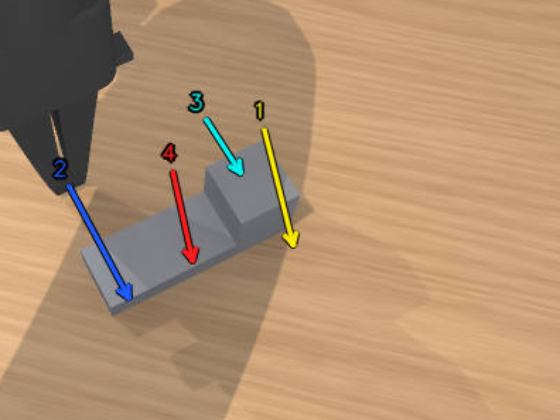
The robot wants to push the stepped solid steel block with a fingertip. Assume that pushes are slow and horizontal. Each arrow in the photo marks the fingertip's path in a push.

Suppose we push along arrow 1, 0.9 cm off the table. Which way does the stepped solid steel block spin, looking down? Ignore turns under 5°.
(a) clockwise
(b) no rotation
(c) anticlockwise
a

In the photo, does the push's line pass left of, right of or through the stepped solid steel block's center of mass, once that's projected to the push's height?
Right of it

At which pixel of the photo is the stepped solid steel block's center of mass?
(209, 222)

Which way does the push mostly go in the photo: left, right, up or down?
down
